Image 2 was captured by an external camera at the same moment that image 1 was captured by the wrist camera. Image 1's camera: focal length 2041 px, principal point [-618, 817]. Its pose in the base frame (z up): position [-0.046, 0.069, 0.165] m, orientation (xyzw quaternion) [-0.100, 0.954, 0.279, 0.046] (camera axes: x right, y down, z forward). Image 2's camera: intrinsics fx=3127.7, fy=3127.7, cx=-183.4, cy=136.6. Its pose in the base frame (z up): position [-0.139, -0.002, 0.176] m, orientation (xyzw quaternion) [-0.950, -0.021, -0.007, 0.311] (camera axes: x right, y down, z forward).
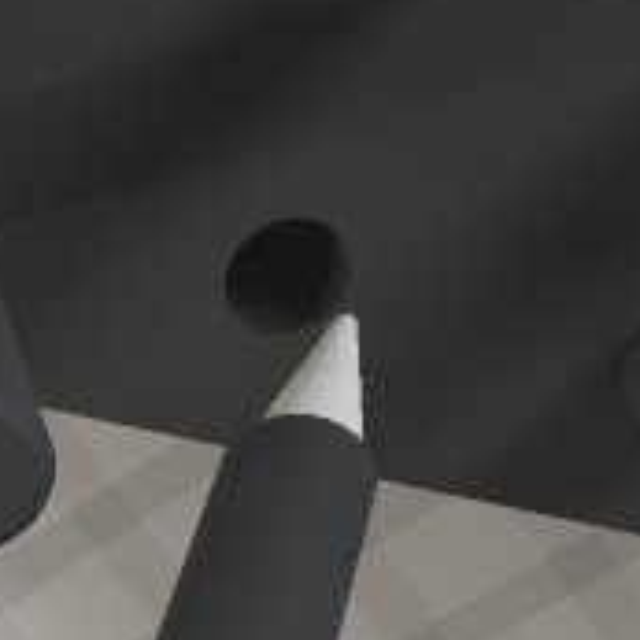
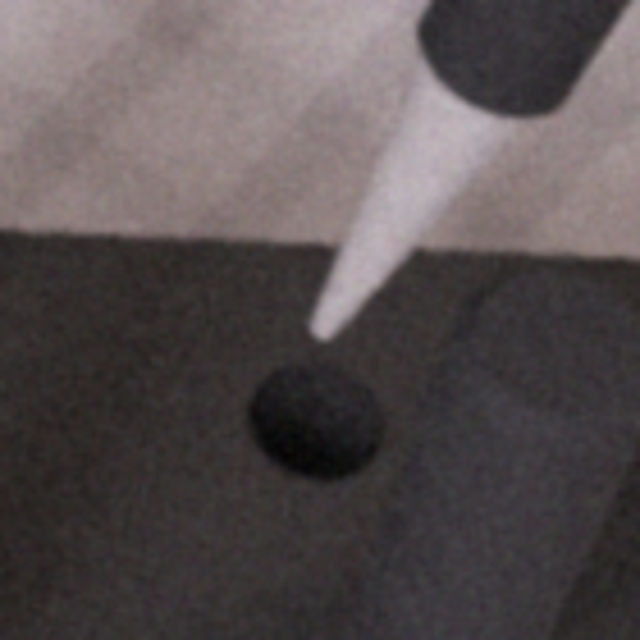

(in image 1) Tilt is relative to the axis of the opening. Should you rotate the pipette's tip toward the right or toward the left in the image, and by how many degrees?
Toward the left, 18.5°
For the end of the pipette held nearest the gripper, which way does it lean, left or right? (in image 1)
left
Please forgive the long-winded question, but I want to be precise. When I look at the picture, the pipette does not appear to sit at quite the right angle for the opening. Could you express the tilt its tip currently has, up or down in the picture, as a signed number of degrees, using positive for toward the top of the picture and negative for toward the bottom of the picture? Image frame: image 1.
+9.1°
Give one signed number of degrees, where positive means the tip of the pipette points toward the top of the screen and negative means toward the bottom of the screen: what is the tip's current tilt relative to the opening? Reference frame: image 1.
9.1
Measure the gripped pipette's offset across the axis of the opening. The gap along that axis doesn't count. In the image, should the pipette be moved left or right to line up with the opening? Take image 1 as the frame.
Left
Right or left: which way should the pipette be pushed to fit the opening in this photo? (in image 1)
It should be pushed to the left.
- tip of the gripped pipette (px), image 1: [344, 324]
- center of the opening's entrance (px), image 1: [286, 276]
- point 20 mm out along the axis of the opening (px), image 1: [348, 358]
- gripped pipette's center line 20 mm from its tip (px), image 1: [306, 448]
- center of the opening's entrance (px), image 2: [316, 421]
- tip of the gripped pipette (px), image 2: [322, 329]
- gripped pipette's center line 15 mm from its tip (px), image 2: [422, 169]
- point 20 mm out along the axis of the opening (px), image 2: [365, 259]
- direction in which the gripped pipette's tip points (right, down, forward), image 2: [-0.32, 0.71, 0.63]
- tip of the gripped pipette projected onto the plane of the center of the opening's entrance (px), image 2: [294, 424]
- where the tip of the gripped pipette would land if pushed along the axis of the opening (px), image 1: [307, 276]
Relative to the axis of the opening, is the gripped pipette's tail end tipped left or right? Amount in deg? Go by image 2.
12.3 degrees right
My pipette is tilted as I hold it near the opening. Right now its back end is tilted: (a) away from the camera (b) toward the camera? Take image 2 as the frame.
a
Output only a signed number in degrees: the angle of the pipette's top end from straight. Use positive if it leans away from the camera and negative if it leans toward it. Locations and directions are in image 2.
16.9
